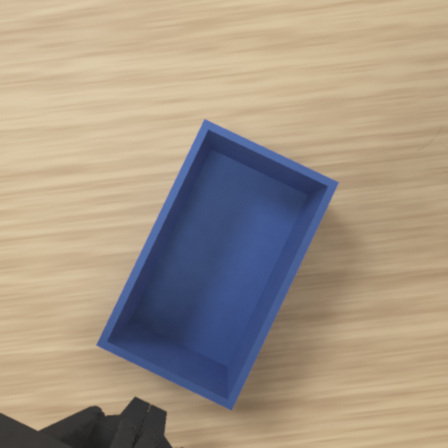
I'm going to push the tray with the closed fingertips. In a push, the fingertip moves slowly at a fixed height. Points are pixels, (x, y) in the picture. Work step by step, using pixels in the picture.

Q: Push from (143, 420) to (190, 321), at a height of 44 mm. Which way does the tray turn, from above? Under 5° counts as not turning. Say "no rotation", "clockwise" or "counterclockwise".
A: Center of mass: (218, 259)
The line of the push goes through the center of mass.
That leaves almost no lever to turn it.
Answer: no rotation
